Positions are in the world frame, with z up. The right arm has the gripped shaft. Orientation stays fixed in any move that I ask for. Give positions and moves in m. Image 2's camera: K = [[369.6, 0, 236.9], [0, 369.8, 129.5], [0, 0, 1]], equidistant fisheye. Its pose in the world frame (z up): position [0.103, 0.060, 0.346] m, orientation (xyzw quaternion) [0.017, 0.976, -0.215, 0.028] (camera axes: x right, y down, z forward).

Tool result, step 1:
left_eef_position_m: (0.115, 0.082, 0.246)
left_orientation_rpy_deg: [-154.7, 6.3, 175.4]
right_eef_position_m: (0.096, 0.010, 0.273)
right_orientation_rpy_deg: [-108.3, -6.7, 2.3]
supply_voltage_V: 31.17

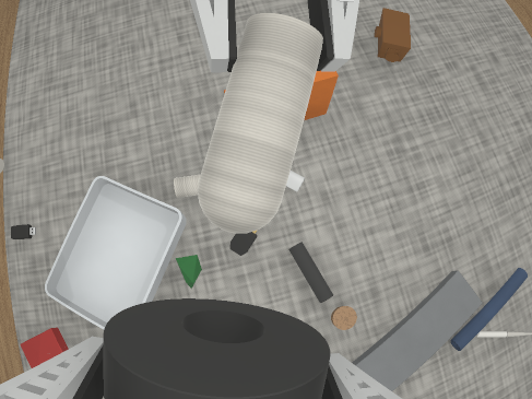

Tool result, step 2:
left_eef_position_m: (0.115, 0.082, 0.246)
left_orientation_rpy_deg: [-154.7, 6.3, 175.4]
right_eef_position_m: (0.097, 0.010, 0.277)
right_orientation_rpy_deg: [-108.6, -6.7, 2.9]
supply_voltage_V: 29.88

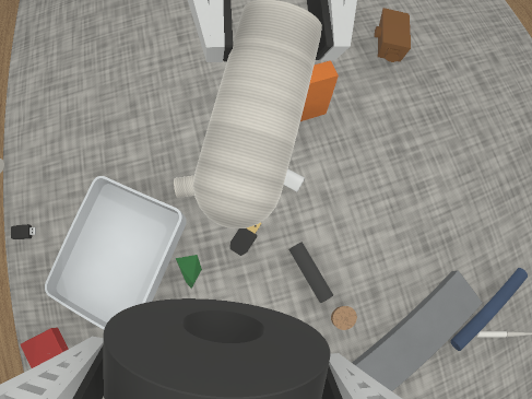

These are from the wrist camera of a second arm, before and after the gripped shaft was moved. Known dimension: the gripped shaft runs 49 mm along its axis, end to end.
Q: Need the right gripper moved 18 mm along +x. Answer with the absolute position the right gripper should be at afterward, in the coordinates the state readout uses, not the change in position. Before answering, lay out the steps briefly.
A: Now at (0.097, 0.010, 0.277)
Move by (0.018, 0.000, 0.000)
x: 0.097 + 0.018 = 0.115
y: 0.010 + 0.000 = 0.010
z: 0.277 + 0.000 = 0.277
Answer: (0.115, 0.010, 0.277)
